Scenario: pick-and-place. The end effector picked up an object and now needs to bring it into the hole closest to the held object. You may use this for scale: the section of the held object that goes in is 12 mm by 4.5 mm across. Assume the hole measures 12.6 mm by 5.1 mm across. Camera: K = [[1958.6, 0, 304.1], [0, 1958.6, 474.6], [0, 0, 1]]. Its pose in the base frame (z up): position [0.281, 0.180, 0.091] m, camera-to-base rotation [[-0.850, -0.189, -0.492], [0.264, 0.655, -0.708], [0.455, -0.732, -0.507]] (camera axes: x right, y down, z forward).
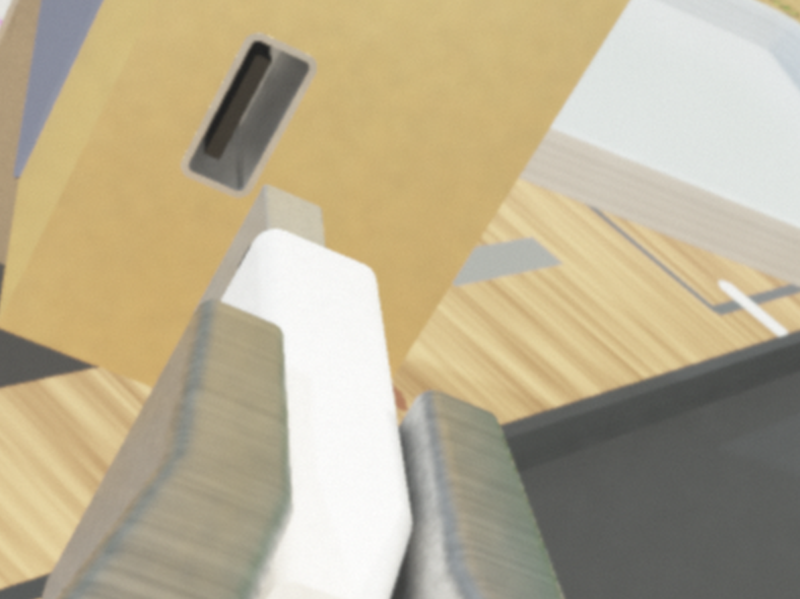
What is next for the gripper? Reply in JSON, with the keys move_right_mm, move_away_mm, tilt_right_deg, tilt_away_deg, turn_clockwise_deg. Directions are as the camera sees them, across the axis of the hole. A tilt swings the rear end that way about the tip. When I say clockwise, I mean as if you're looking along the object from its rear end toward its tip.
{"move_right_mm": 0.0, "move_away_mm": 0.0, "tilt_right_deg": 0, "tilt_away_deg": 0, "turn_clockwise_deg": 0}
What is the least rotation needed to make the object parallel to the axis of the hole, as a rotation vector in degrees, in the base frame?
[0, 0, 0]
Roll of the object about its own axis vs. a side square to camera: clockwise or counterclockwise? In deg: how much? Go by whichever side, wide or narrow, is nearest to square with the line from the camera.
29° clockwise
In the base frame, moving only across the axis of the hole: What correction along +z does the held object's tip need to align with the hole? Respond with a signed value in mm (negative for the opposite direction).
0.0
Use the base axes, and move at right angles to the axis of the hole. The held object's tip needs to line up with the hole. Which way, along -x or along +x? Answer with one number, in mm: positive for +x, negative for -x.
0.0
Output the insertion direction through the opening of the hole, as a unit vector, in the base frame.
[-0.25, -0.97, 0.00]
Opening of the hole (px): [248, 117]
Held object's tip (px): [255, 262]
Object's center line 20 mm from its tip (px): [263, 423]
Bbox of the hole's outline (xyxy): [185, 37, 312, 193]
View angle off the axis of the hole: 26°
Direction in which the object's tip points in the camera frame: [-0.05, -0.59, 0.81]
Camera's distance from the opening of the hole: 15.9 cm
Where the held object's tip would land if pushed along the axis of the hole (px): [247, 117]
